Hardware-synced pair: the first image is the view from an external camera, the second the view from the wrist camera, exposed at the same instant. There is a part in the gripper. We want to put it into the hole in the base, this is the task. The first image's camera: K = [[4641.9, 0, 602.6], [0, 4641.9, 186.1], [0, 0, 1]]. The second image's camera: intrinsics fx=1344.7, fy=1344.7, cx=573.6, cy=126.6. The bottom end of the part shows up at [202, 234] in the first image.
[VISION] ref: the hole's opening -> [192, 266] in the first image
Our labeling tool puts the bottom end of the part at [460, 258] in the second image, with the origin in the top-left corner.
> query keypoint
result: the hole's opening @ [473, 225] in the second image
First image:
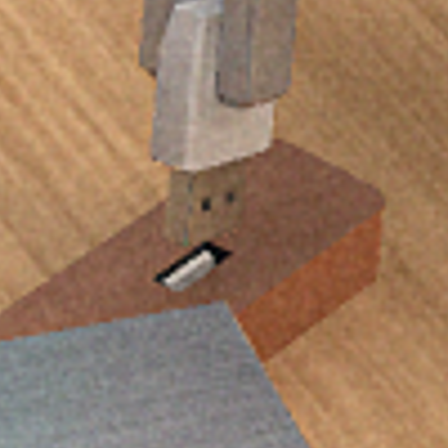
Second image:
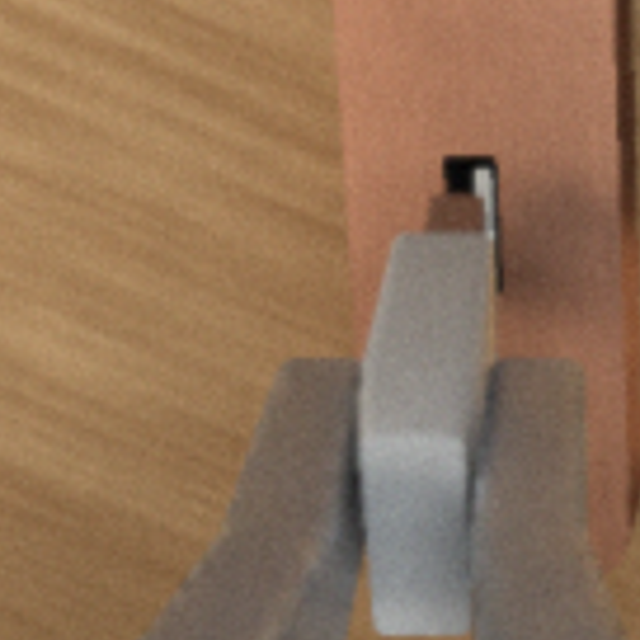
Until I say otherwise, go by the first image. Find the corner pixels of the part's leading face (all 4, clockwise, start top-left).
[162, 238], [217, 221], [241, 230], [186, 248]
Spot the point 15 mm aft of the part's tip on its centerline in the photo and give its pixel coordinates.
[211, 134]
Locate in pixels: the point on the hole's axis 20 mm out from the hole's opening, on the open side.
[199, 152]
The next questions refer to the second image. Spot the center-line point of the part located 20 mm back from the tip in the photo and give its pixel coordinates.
[439, 398]
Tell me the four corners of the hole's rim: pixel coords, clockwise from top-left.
[442, 155], [497, 155], [503, 293], [449, 293]
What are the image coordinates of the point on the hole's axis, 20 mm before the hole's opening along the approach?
[409, 291]
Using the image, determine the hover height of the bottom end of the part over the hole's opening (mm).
5
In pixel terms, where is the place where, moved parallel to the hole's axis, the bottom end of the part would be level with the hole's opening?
[473, 244]
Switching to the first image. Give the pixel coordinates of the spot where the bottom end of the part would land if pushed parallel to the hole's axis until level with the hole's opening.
[200, 260]
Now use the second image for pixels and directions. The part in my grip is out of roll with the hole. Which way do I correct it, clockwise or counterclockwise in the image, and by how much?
Counterclockwise, by 3°.
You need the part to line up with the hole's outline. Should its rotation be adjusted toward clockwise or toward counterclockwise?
It should be adjusted toward counterclockwise.
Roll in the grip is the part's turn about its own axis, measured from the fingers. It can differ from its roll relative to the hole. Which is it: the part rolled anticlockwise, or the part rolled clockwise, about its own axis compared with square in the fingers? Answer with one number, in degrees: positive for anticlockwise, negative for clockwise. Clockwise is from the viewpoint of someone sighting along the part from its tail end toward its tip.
0
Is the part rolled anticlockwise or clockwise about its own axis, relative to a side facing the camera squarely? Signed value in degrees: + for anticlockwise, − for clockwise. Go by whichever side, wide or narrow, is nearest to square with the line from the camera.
10
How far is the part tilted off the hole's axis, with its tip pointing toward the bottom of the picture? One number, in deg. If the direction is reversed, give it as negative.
-14
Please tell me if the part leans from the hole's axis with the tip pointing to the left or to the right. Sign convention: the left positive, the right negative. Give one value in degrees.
9
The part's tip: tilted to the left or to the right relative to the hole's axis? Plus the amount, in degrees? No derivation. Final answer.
9° left
